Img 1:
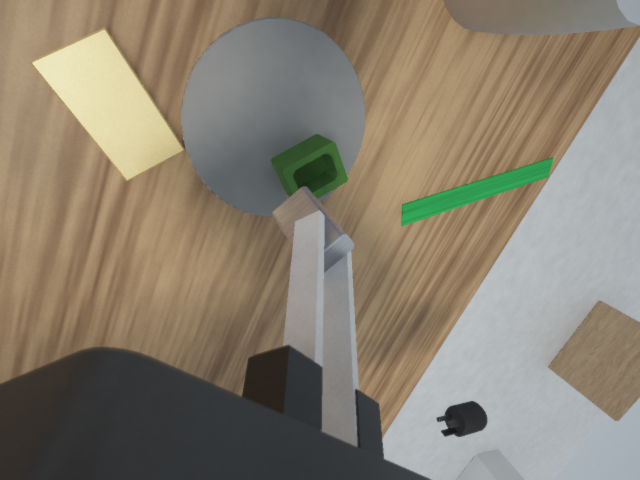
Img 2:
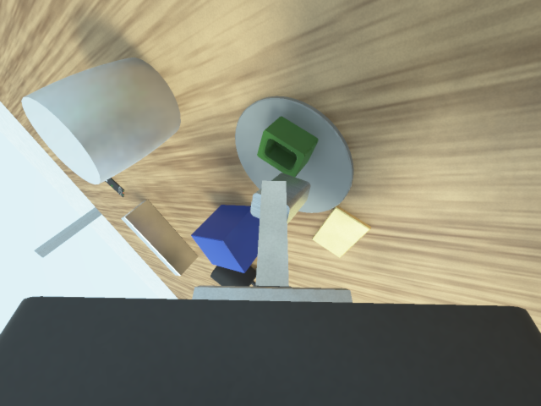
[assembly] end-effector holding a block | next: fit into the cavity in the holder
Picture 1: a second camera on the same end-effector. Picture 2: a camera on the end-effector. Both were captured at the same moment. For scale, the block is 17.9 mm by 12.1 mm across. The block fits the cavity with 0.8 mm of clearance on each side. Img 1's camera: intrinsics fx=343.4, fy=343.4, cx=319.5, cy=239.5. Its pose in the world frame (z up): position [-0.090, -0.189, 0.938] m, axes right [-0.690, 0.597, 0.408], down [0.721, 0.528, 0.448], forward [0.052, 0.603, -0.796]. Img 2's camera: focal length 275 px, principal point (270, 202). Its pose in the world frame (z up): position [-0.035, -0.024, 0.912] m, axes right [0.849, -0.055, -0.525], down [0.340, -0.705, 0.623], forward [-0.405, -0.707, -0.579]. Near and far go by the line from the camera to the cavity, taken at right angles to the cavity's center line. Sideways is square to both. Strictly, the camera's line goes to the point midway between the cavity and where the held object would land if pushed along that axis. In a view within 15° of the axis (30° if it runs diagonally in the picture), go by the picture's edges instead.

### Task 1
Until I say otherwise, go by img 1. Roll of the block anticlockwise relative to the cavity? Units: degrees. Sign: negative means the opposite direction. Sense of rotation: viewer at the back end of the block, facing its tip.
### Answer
15

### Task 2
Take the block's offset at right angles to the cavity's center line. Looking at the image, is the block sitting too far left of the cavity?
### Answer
Yes

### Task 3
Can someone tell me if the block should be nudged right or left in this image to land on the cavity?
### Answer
It should be nudged right.

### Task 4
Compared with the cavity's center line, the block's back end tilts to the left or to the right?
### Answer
right

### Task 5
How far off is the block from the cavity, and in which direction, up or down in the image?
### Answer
6 mm down

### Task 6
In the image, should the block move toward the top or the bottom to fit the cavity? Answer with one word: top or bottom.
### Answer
top

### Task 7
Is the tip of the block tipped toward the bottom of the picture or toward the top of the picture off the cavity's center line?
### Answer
up

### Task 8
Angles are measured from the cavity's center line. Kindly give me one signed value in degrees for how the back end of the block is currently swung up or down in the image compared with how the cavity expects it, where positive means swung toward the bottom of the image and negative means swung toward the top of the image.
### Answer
+18°
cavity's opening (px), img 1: (316, 175)
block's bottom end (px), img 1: (293, 205)
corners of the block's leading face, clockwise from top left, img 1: (270, 213), (303, 185), (315, 198), (284, 224)
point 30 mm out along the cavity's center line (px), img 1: (349, 199)
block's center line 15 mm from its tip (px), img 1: (312, 230)
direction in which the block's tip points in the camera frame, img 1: [-0.51, -0.66, 0.55]
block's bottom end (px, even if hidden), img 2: (293, 187)
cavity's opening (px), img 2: (279, 155)
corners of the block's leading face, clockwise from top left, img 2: (280, 172), (310, 183), (305, 201), (276, 191)
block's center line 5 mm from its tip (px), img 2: (289, 190)
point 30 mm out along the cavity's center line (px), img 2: (248, 187)
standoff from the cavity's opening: 14 mm
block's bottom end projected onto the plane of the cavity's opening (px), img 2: (305, 172)
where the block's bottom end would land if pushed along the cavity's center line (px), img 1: (282, 194)
